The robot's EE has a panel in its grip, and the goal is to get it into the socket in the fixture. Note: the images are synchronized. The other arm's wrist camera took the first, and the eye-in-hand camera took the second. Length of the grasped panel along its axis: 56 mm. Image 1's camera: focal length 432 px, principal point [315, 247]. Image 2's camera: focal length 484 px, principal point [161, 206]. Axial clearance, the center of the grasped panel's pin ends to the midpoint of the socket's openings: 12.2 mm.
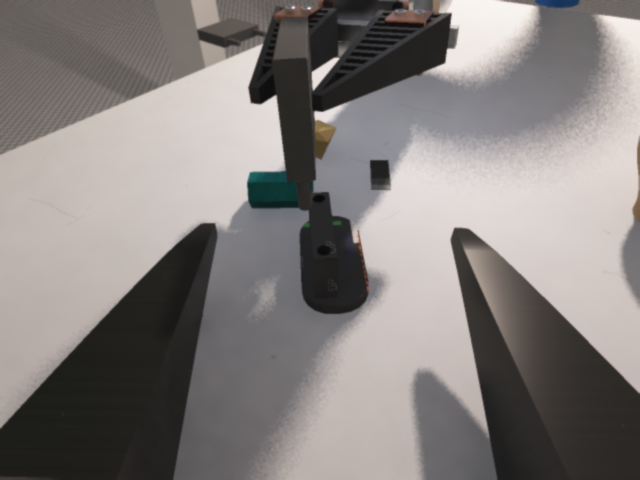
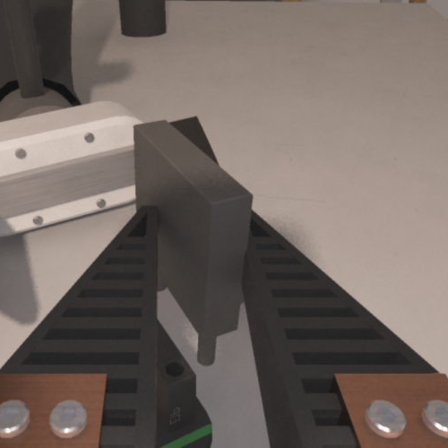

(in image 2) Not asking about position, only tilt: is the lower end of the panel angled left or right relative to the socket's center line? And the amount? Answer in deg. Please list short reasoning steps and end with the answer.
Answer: Lower end at [180, 320]
50 mm back along its center line: [184, 177]
If it were straight, that would be at [178, 175]
The difference has a component of 6.0 px right
At about 3.98 px/mm, that's 6.0 / 3.98 = 1.5 mm
Its upper end leans asin(1.5 / 50) = 2° that way, so its lower end points left
=> Left, 2°

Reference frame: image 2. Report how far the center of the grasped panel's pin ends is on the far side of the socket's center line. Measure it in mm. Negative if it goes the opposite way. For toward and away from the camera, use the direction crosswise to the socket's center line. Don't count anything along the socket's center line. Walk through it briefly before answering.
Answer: Image 2: lower end at [180, 320], socket at [151, 333]
Image 1: lower end at [305, 183], socket at [321, 222]
Let g be the gap along the axis, d the offset away from image 2's camera, and s the offset to the right in image 2
s ≈ 9.2 mm
In image 2 it looks 3.2 mm out along the axis: 0.7 g + 0.71 d - 0.03 s = 3.2
In image 1 it looks 15.9 mm out along the axis: 0.77 g - 0.59 d + 0.25 s = 15.9
Solving: g = 12.2 mm, d = -7.1 mm
=> -7.1

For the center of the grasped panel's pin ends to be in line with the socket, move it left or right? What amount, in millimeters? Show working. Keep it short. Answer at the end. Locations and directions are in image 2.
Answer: Lower end at [180, 320], socket at [151, 333]
Gap along the axis ≈ 12.2 mm
Pushed straight in, it lands at [180, 349]
Its miss has a component of 28.3 px right
Scale that way ≈ 3.08 px/mm
Offset = 28.3 / 3.08 = 9.2 mm
=> Left, 9.2 mm

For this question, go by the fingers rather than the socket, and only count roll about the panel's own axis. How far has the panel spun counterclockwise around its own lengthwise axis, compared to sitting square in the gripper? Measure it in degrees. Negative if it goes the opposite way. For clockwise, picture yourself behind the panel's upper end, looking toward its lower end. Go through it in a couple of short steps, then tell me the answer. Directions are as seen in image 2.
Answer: Across its lower end, its midline runs from [173, 323] to [187, 318]
Square in the fingers, that would run from [172, 320] to [188, 320]
So it's rolled about 24° counterclockwise
=> 24

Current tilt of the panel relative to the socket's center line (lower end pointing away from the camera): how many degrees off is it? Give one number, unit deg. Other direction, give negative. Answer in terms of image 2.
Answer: 1

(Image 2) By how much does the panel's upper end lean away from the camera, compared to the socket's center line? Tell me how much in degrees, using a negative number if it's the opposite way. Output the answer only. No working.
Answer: -1

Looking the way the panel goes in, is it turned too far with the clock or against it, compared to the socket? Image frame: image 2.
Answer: With it

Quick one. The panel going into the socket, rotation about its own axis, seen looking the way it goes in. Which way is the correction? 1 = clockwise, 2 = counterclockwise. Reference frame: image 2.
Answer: 2

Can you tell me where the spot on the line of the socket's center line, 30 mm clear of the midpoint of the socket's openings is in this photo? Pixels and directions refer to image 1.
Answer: [318, 158]

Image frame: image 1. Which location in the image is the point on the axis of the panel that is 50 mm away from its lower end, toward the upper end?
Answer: [293, 55]

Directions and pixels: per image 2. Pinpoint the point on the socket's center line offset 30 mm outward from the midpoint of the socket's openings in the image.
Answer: [147, 261]

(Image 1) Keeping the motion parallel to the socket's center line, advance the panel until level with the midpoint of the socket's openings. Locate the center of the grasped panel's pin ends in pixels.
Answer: [307, 207]
